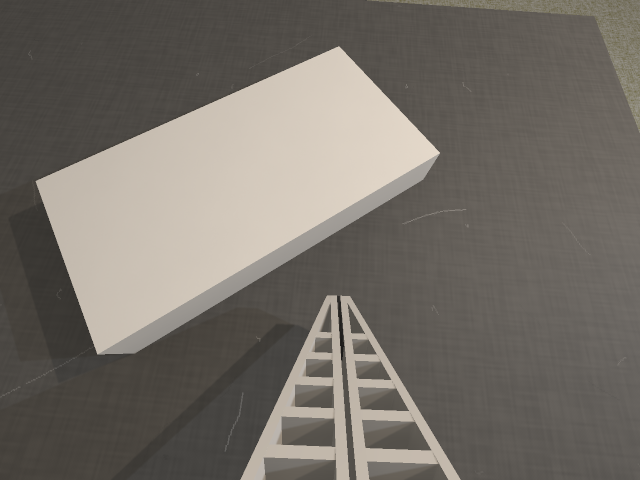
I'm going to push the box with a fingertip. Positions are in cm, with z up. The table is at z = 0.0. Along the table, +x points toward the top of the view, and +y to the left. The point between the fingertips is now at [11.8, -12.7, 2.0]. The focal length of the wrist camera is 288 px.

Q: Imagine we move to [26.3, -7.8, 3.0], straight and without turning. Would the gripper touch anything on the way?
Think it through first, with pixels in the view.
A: Path of the gripper's tip: [337, 307] to [254, 64]
Height above the table: 2.0 cm to 3.0 cm
After 3.3 cm, a finger hits the box at [305, 231].
Answer: Yes
